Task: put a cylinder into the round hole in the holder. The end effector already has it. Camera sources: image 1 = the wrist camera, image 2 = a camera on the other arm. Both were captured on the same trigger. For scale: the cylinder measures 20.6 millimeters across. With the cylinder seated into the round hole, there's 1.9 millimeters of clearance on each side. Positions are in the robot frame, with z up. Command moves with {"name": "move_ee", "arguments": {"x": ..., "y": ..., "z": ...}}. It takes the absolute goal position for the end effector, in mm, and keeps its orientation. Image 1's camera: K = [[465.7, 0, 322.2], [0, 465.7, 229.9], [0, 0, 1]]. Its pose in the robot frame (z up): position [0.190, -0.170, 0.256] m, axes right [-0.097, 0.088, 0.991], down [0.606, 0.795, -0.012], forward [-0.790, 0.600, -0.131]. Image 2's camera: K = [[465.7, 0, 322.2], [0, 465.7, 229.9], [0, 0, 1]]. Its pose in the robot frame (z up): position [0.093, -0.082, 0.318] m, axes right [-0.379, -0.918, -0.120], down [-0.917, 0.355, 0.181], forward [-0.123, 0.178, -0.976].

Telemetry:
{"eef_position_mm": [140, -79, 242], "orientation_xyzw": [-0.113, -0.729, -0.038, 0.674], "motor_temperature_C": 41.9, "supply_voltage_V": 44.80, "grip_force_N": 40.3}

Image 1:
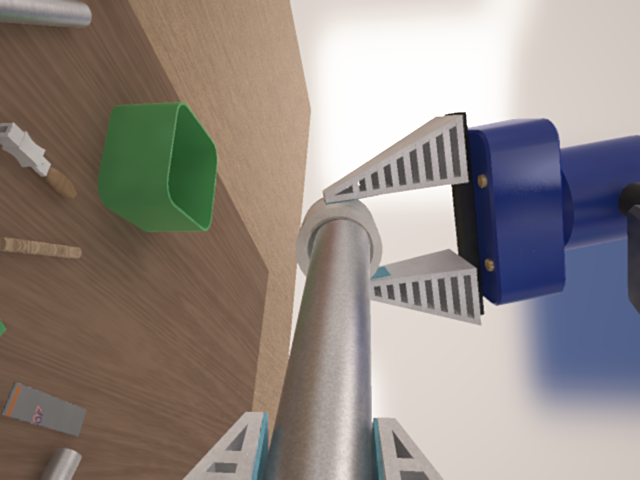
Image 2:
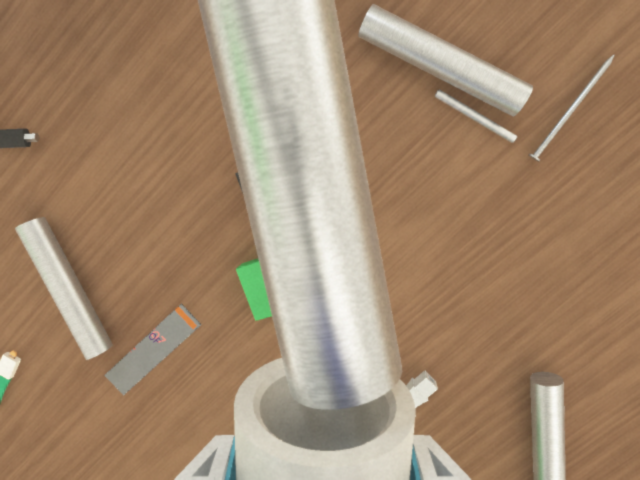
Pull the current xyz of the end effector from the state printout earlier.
[140, -79, 242]
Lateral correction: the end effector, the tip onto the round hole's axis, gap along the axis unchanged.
{"name": "move_ee", "arguments": {"x": 142, "y": -76, "z": 241}}
